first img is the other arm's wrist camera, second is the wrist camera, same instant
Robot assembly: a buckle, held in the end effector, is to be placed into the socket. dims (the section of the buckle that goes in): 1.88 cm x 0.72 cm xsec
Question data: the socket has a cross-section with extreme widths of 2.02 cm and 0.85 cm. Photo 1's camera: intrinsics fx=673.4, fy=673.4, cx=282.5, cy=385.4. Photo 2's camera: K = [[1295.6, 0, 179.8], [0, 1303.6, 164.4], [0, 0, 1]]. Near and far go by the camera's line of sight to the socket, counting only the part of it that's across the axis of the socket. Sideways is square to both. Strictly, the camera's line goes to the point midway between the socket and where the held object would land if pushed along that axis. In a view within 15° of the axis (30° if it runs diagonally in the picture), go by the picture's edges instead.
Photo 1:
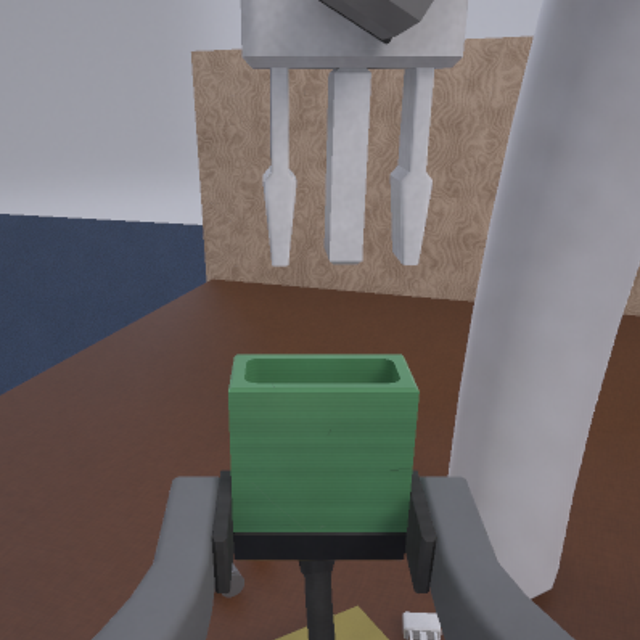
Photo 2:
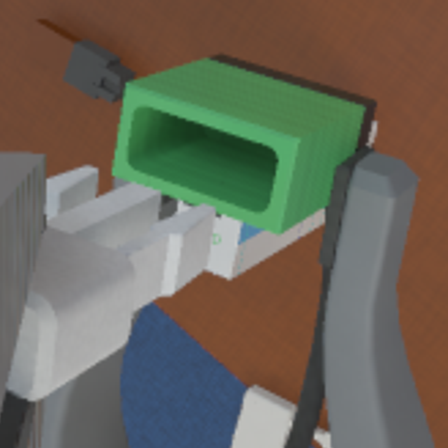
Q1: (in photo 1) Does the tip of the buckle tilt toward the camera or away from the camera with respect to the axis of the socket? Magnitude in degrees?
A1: 0 degrees
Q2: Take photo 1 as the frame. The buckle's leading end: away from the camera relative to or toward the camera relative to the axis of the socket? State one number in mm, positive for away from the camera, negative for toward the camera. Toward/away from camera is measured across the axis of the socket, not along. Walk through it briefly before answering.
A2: Photo 1: tip at [342, 258], socket at [321, 370]
Photo 2: tip at [145, 216], socket at [199, 158]
Let g be the gap along the axis, d the offset away from photo 1's camera, and s the offset to the right in photo 1
s ≈ 2.2 mm
In photo 1 it looks 13.5 mm out along the axis: 0.92 g + 0.38 d - 0.01 s = 13.5
In photo 2 it looks 8.1 mm out along the axis: 0.51 g - 0.58 d - 0.63 s = 8.1
Solving: g = 15.7 mm, d = -2.5 mm
Final answer: -2.5
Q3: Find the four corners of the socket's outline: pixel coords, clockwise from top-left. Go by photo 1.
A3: [246, 358], [392, 358], [402, 383], [243, 383]
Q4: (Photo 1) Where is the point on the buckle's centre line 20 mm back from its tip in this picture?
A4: [348, 74]
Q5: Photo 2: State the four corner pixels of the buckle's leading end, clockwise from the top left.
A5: [85, 165], [216, 207], [207, 269], [78, 224]
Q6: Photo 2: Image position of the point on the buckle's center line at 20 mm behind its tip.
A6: [42, 266]
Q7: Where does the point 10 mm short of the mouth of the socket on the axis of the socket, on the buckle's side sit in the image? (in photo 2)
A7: [158, 176]
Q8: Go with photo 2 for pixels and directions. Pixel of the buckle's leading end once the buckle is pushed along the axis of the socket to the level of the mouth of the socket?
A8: [210, 184]
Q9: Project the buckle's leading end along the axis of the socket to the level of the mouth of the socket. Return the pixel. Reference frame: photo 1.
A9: [337, 378]
